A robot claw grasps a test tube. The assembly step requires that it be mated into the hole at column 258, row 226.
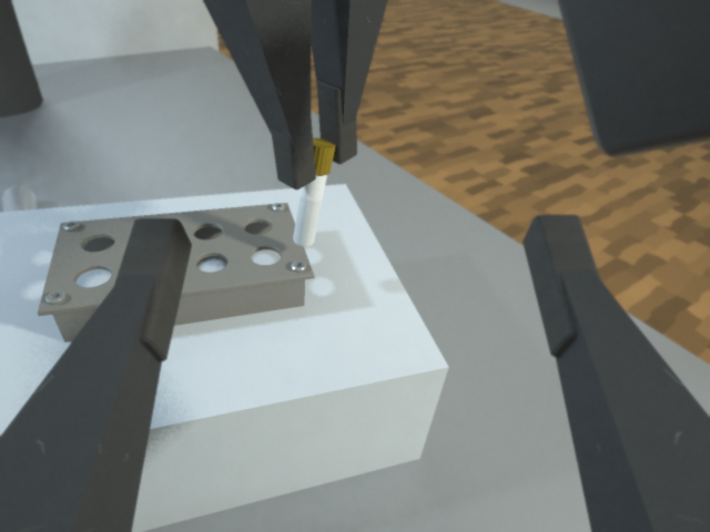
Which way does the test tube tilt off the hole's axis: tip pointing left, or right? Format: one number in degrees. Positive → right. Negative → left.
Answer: -8

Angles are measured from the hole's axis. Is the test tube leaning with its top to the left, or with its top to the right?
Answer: Top to the right

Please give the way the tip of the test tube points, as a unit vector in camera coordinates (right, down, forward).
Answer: [-0.21, 0.84, 0.50]

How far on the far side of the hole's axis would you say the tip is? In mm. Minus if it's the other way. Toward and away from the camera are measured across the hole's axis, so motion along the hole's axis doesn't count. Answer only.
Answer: -23.2

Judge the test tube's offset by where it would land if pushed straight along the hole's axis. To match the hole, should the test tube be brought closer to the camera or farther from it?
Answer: Farther

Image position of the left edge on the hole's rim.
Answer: [243, 226]

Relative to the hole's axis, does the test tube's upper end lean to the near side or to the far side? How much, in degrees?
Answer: 7 degrees to the far side

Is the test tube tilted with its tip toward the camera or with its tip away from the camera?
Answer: It's tilted 7° with its tip toward the camera.

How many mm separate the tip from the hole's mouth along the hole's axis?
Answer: 7.7 mm

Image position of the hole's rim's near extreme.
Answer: [257, 234]

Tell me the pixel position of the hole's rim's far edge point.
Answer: [258, 218]

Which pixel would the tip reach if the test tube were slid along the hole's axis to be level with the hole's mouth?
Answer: [303, 256]

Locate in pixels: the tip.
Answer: [303, 241]

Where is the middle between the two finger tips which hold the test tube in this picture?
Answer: [318, 167]

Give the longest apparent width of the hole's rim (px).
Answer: 28

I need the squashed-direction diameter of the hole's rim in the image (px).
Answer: 16
